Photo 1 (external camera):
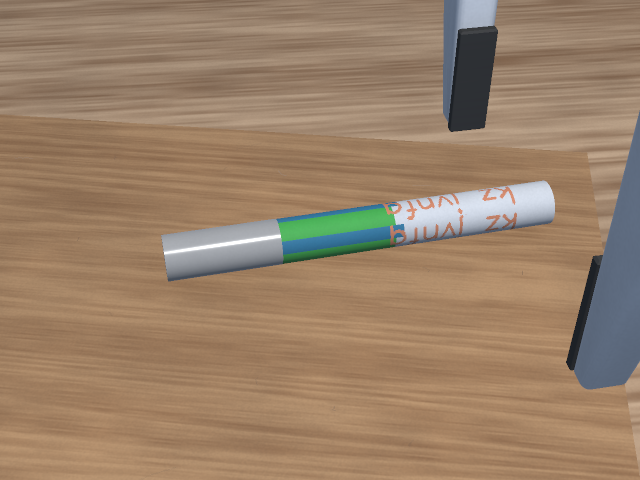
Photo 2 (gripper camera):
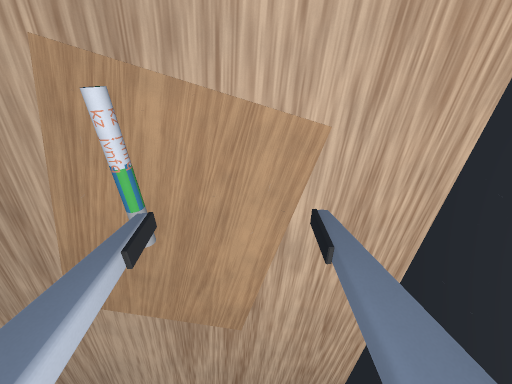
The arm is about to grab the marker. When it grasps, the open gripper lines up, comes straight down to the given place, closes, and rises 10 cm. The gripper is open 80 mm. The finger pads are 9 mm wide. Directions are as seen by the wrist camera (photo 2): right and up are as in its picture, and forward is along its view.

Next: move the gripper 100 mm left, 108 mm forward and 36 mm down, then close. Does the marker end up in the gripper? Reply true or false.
true

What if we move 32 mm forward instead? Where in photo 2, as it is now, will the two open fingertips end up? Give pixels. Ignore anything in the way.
(177, 213) and (299, 210)

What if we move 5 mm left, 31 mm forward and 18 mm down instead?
(169, 240) and (292, 237)

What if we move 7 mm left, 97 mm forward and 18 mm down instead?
(193, 226) and (279, 224)

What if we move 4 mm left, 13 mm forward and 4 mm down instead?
(157, 223) and (297, 220)

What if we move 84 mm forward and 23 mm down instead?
(197, 234) and (288, 232)

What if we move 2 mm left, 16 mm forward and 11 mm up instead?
(163, 196) and (300, 194)

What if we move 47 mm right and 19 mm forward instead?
(247, 215) and (380, 212)

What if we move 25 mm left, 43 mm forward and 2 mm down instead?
(147, 214) and (261, 212)
